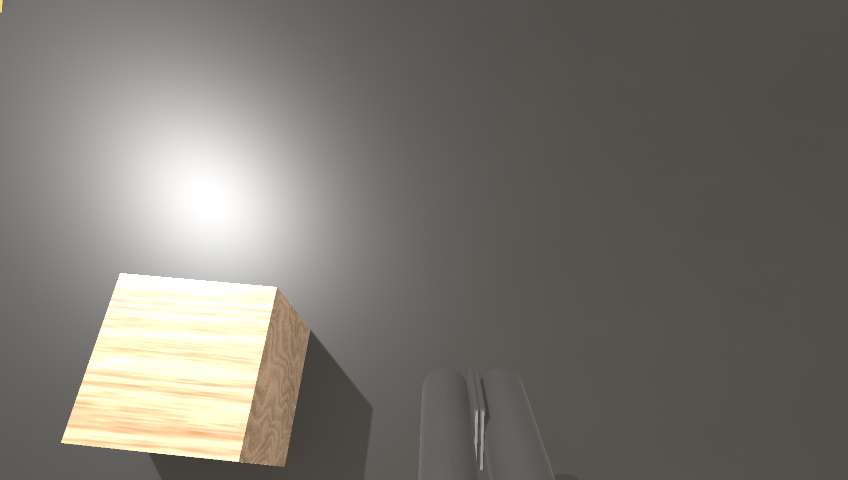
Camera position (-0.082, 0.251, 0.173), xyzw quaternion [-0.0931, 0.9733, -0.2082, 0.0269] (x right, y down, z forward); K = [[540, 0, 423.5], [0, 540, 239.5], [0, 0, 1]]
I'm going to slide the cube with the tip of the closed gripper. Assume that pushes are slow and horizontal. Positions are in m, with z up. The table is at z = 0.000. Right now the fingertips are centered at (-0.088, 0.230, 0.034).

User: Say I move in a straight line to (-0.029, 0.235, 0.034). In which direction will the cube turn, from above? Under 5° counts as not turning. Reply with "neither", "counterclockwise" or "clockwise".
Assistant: neither

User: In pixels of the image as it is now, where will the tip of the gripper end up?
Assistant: (238, 371)

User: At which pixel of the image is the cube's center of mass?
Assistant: (207, 376)

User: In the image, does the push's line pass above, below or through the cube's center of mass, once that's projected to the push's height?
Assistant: Through it

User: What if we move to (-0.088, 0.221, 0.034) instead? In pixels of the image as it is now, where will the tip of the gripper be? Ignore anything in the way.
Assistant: (477, 361)
